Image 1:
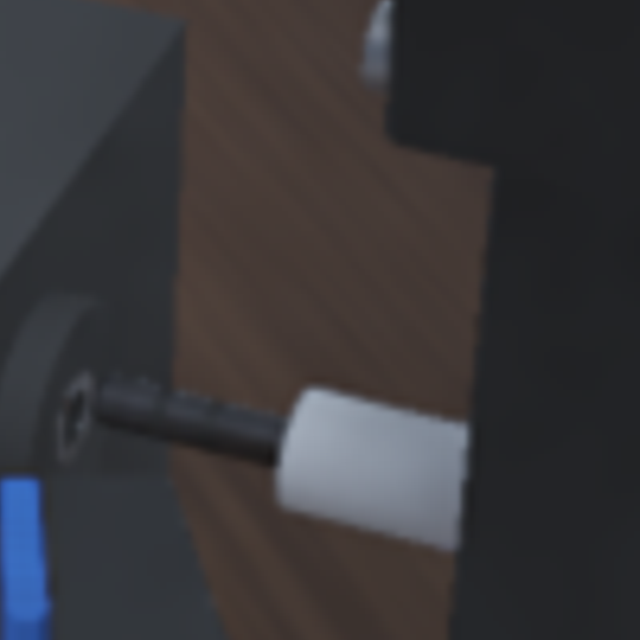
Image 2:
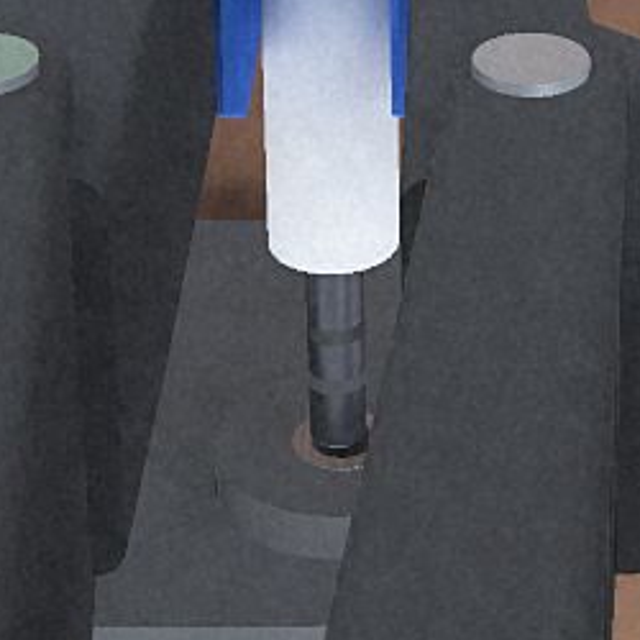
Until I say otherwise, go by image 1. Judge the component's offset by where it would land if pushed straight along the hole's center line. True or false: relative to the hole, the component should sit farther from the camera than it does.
True
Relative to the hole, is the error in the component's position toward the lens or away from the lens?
Toward the lens
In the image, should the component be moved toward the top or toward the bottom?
Bottom
